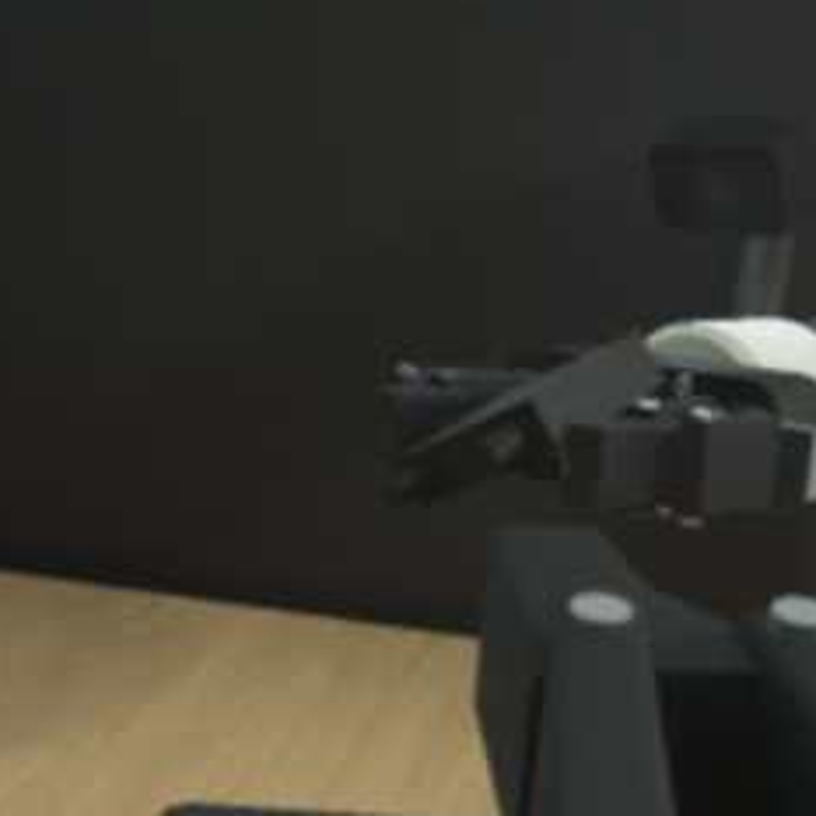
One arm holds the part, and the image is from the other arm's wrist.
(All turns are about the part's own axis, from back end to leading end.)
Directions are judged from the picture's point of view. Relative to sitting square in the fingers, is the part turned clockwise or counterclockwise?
Counterclockwise

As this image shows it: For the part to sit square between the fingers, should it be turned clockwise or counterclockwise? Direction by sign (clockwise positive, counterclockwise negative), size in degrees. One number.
26

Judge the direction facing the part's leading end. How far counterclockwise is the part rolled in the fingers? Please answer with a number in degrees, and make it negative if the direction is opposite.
26
